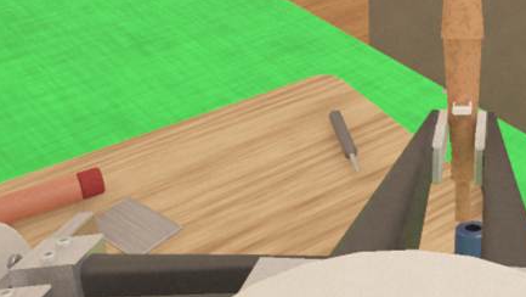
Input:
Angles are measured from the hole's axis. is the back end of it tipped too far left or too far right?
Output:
left
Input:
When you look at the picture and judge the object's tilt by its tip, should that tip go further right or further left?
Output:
The tip should go further left.
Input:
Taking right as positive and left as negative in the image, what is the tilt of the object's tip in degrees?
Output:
2.4°
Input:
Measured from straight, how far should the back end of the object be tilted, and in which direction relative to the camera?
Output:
5.3°, toward the camera
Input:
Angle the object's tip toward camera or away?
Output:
away
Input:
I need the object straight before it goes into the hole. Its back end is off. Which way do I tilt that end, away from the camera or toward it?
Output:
Toward the camera.
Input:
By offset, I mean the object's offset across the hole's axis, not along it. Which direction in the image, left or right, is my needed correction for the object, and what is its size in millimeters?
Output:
Right, 2.6 mm
